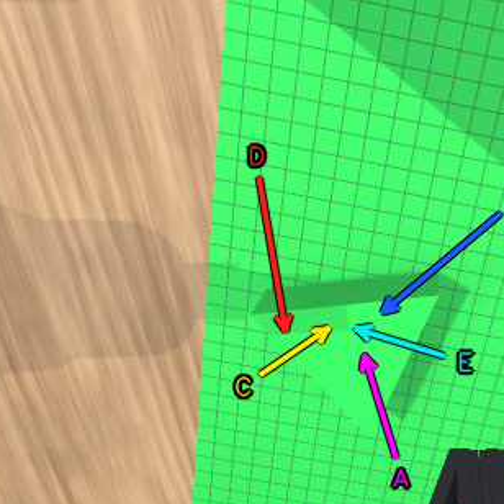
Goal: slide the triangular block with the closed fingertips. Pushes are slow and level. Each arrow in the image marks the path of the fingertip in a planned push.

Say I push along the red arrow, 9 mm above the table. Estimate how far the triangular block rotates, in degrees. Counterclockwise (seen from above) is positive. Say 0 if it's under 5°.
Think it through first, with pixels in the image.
The push goes from (259, 178) to (285, 330).
In the image, it goes mostly down.
The center of mass is at (356, 337).
The push's line passes left of the center of mass.
Pushing down, left of the center of mass, turns it counterclockwise.
Answer: 29
